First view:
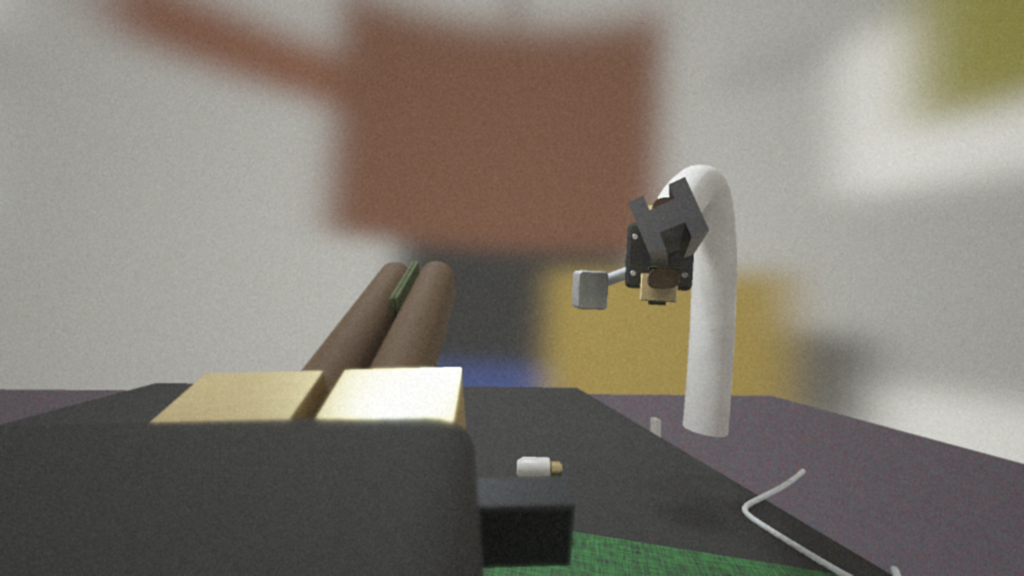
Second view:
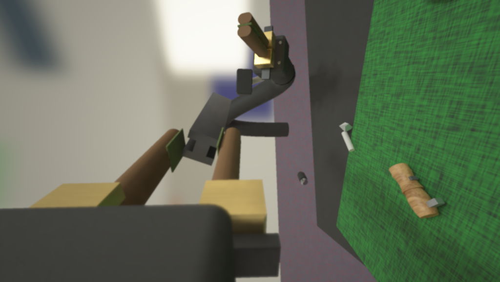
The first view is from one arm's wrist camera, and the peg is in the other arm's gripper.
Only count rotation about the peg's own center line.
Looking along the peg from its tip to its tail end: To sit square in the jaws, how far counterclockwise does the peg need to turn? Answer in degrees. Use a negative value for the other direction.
-24.3

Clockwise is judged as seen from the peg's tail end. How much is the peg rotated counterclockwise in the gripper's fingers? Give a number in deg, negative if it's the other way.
-24.3
